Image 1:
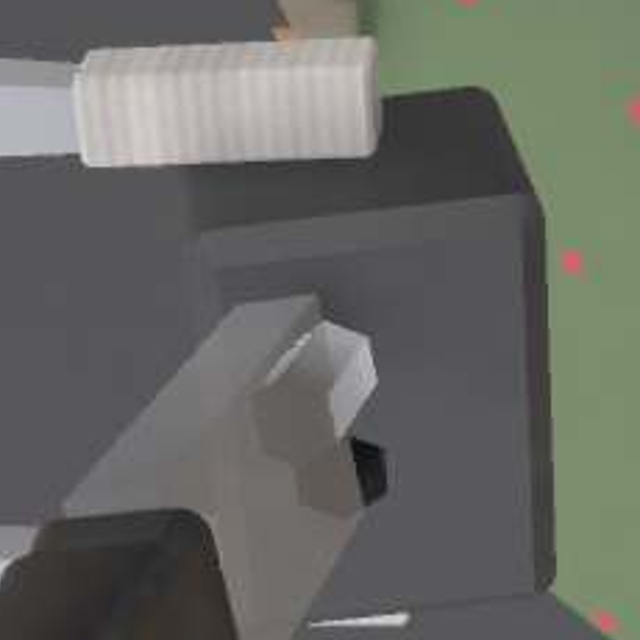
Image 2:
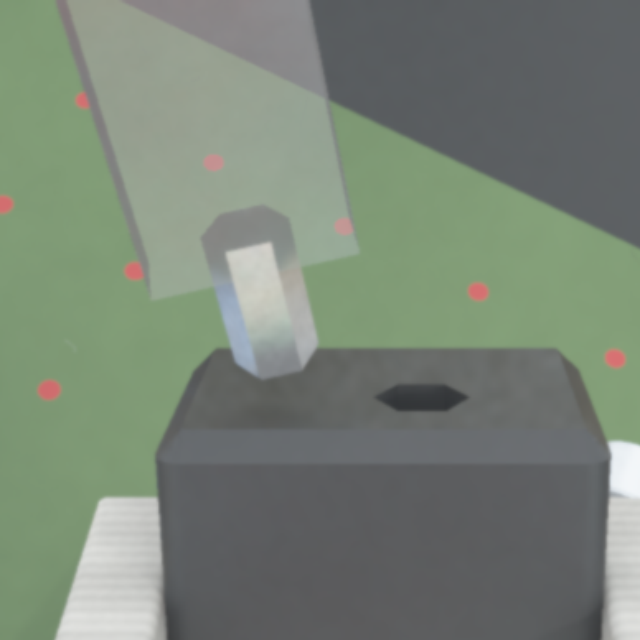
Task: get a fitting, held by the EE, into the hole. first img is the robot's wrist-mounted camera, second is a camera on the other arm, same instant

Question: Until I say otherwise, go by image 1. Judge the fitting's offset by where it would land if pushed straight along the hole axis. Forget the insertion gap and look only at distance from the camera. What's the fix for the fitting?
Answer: Move it away from the camera.
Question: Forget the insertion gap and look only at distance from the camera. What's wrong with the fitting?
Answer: Too close to the camera.
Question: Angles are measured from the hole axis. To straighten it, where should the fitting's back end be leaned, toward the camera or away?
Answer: It should be leaned away from the camera.
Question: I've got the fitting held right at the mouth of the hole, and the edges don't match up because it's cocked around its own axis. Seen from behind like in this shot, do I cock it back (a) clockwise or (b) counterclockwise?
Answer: a
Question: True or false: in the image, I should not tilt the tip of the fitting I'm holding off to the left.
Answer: False
